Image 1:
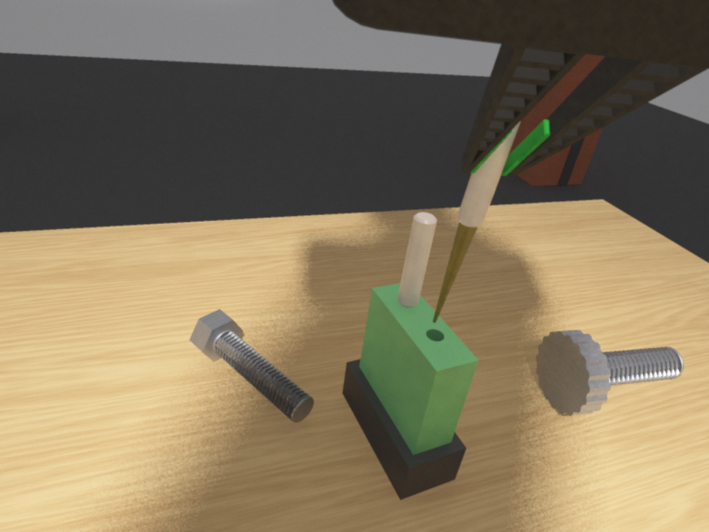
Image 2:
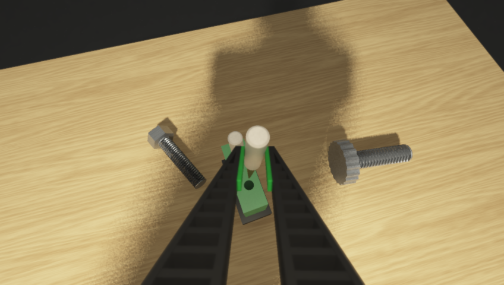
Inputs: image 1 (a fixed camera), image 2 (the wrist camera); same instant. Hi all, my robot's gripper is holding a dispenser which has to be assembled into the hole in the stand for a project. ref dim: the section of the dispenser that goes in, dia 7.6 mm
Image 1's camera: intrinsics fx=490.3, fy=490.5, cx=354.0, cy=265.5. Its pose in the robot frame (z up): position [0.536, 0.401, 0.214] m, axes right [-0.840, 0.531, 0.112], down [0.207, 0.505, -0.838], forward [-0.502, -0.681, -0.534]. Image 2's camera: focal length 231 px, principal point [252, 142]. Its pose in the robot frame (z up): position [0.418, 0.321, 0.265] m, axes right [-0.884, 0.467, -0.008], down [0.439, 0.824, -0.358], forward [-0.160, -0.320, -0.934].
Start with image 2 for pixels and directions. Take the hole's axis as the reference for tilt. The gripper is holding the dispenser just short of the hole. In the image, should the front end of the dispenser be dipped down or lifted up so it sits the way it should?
down
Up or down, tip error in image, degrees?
Up 2°
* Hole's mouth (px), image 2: [248, 185]
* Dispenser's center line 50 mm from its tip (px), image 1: [468, 225]
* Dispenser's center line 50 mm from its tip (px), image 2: [252, 162]
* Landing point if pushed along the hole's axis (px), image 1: [432, 327]
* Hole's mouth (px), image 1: [435, 335]
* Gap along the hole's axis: 3.1 mm
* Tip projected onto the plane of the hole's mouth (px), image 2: [249, 178]
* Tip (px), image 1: [434, 321]
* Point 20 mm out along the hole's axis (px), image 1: [444, 298]
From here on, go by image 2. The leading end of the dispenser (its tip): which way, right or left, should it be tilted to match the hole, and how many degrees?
Right, 3°
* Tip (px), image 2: [249, 177]
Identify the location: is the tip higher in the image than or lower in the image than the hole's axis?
Higher
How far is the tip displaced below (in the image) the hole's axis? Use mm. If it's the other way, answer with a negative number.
-5.5
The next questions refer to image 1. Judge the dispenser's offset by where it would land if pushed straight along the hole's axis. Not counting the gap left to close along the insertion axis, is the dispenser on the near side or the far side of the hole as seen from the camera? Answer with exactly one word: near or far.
far
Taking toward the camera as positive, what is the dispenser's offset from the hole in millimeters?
-5.2 mm
